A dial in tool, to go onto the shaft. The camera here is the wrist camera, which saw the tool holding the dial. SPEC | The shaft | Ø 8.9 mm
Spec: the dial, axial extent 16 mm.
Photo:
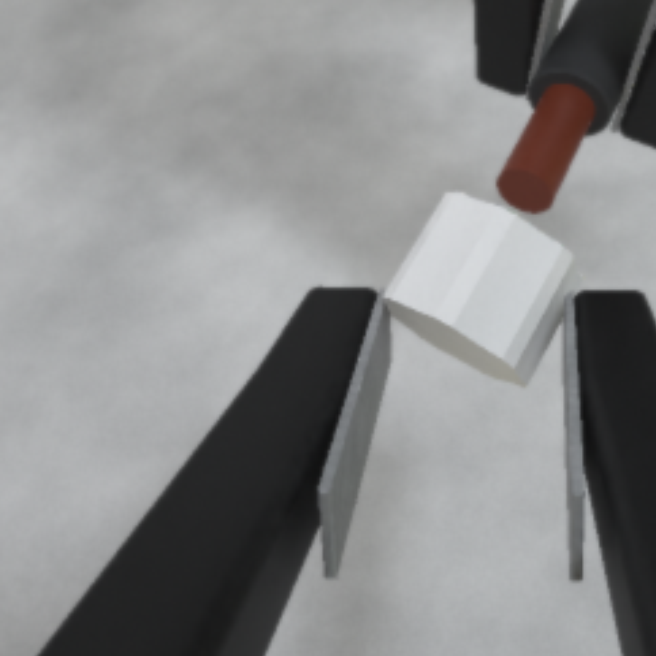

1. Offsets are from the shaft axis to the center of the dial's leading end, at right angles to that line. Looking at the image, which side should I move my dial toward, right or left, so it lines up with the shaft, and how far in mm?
Left, 1.3 mm
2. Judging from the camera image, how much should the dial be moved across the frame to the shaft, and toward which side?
1.3 mm toward the left
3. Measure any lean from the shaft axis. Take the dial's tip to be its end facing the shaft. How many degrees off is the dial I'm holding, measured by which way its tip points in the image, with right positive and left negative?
3°
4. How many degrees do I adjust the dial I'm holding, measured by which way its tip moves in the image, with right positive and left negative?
-3°
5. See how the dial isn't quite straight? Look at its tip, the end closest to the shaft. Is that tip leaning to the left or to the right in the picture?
Right
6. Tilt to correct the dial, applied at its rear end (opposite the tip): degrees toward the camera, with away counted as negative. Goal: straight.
22°
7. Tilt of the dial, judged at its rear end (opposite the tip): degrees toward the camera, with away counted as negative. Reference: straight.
-22°
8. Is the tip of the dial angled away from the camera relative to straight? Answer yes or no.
no
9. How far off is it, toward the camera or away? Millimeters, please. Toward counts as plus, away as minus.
+7.6 mm
